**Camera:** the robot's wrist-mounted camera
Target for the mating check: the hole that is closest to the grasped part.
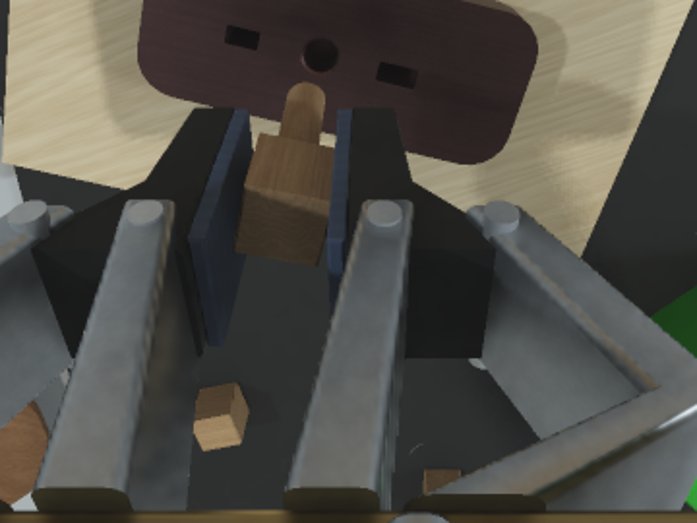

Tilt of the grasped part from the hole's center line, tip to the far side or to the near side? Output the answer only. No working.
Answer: near side

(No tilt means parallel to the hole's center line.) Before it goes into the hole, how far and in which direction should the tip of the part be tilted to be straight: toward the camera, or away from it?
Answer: 9° away from the camera

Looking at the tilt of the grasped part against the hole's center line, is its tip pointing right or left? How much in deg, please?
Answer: left, 3°

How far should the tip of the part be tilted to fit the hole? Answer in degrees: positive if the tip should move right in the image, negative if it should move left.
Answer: +3°
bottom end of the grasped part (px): (306, 98)
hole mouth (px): (320, 56)
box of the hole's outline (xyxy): [303, 40, 337, 73]
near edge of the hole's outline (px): (325, 40)
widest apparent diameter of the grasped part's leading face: 38 px
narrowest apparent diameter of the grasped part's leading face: 32 px
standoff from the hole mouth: 32.2 mm
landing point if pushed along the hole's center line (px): (320, 54)
